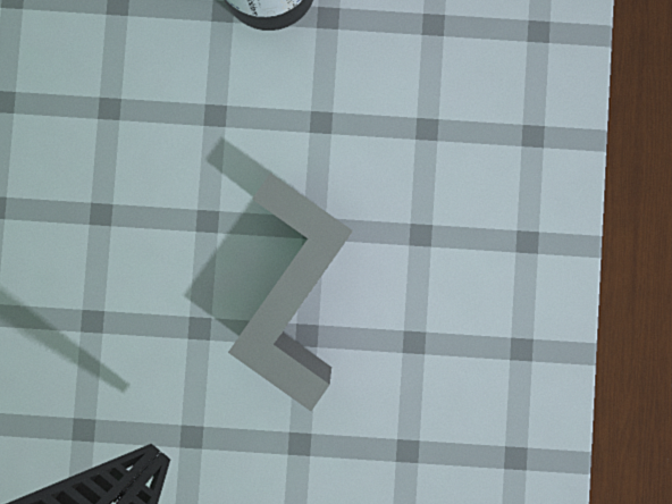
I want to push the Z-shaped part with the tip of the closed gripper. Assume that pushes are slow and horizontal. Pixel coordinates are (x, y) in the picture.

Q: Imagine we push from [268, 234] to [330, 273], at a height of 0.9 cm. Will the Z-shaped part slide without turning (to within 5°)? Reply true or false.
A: false
